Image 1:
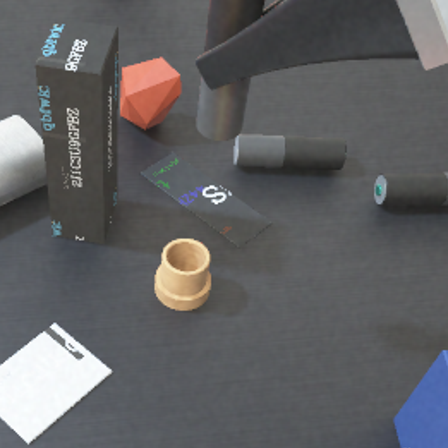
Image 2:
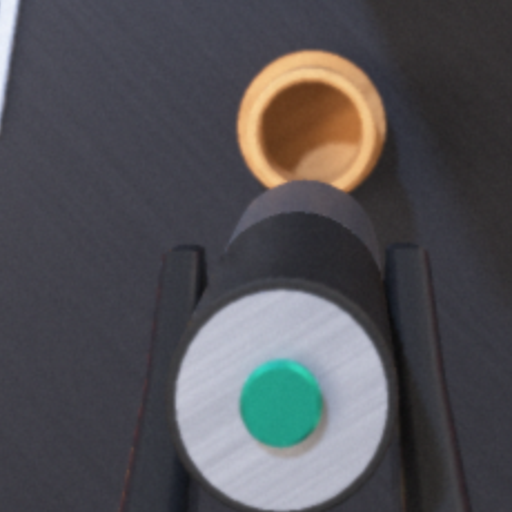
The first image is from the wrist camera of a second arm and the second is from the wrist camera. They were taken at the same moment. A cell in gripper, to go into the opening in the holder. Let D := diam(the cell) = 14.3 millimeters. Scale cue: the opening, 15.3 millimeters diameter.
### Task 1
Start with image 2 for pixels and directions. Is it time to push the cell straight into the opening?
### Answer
Not yet. Shift the cell 5.7 mm toward the top of the picture. Then slide it straight in.
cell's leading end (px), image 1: (219, 126)
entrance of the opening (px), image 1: (186, 255)
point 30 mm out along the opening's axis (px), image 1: (193, 199)
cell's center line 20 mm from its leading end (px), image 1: (227, 70)
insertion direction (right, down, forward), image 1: [-0.03, 0.56, 0.83]
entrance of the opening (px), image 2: (311, 134)
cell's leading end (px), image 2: (304, 254)
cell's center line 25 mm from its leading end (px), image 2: (295, 310)
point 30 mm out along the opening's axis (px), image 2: (310, 156)
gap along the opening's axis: 65.2 mm
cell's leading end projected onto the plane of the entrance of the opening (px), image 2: (308, 174)
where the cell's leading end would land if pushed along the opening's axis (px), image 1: (197, 263)
